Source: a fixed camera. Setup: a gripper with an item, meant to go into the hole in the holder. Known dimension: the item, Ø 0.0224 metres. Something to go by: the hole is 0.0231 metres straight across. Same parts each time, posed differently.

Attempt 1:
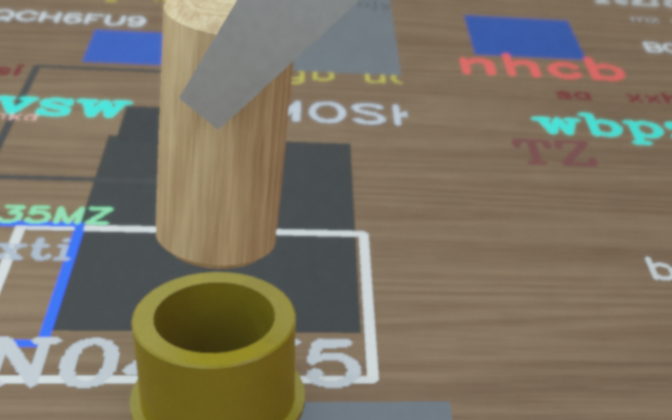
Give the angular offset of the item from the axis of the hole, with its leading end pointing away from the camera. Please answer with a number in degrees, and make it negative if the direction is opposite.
-3
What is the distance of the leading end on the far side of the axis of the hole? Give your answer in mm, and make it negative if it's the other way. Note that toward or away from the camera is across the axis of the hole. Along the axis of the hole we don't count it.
7
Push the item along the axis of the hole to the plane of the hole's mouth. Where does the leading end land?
(218, 296)
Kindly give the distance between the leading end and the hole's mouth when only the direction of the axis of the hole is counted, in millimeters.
12 mm

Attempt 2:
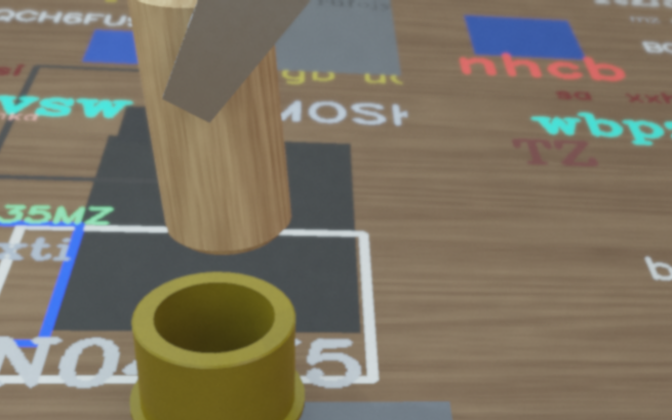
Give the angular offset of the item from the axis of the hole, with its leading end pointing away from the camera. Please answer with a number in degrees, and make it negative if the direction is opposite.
-2
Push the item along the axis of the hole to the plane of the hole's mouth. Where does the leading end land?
(233, 317)
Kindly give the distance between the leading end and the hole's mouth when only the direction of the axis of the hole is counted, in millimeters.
21 mm

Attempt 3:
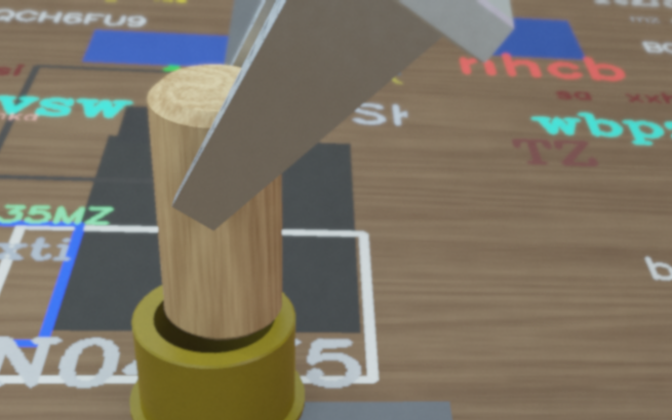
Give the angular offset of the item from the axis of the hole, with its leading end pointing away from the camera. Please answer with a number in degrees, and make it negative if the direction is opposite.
0
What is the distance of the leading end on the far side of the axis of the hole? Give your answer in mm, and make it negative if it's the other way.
2
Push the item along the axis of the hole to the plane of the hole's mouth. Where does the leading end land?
(224, 311)
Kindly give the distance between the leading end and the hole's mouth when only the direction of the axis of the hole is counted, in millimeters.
0 mm

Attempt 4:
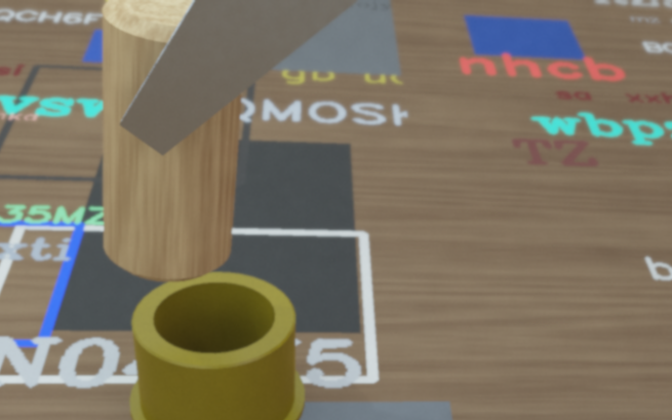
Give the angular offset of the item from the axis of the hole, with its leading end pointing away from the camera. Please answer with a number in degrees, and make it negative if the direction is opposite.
-1
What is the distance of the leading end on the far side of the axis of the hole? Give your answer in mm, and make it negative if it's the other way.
-1
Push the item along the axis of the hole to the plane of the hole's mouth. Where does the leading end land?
(173, 321)
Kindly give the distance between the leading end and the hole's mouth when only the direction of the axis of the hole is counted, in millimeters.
16 mm

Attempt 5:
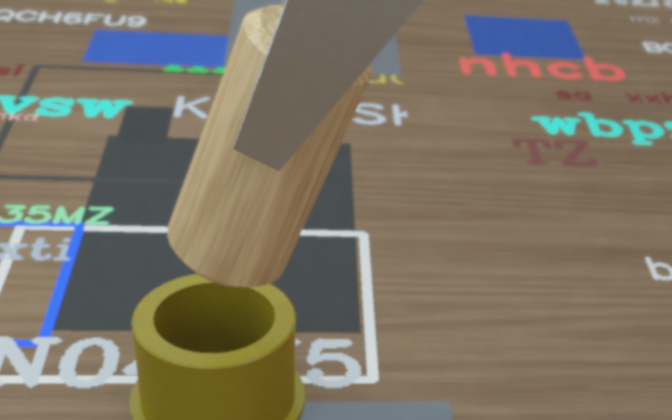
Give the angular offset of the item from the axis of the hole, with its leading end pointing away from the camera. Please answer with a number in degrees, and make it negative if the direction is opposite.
5
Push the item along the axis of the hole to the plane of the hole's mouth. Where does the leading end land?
(226, 316)
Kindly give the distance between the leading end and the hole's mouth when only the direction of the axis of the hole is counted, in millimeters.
15 mm

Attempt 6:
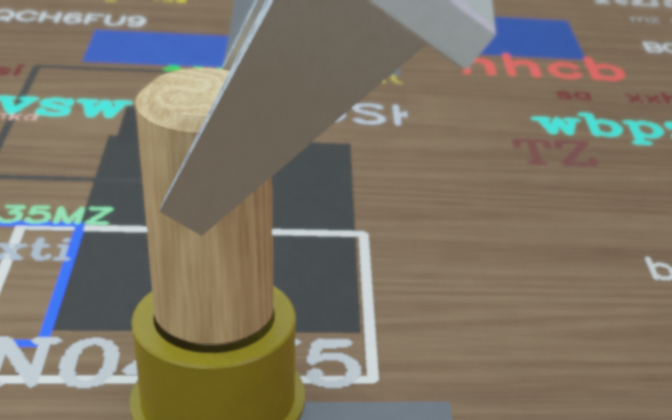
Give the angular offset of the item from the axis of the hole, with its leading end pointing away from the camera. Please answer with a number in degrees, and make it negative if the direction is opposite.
0
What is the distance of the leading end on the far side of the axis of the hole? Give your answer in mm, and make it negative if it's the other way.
0
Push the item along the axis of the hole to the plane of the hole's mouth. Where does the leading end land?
(214, 316)
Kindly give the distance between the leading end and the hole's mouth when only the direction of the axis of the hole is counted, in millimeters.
0 mm
